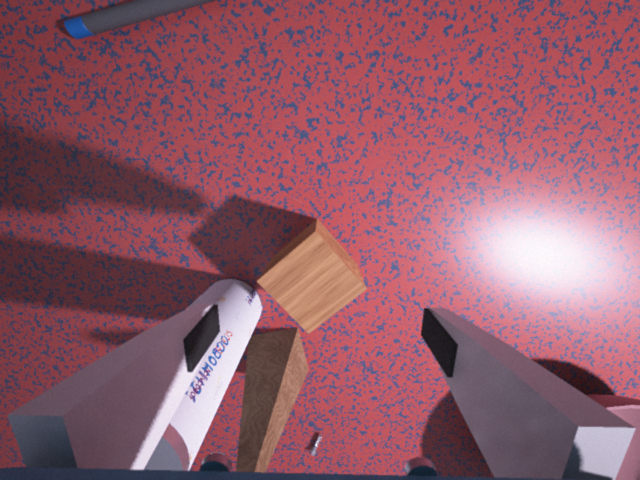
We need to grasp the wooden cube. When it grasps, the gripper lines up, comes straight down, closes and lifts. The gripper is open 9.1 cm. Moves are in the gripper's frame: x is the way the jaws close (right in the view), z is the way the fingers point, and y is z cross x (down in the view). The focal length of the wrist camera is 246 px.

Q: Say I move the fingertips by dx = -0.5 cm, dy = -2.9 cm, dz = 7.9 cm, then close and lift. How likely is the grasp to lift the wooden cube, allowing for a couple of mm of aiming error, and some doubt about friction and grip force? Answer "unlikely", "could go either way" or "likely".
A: unlikely

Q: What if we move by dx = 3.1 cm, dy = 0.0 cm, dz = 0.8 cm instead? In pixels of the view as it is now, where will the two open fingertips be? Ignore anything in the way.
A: [290, 310] and [480, 313]

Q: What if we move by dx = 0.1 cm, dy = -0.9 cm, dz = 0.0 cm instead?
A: [219, 299] and [426, 303]
